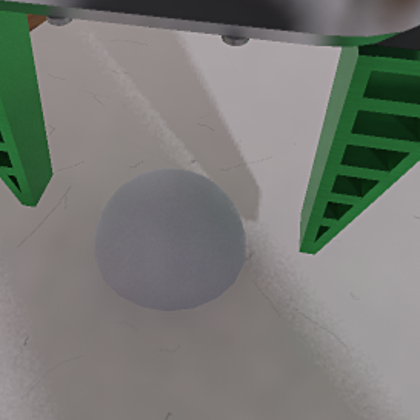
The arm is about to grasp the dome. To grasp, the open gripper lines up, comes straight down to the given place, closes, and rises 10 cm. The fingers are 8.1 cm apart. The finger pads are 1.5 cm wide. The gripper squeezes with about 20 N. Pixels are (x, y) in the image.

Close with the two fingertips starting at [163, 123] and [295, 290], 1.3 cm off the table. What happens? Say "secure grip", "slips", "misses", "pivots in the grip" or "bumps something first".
slips
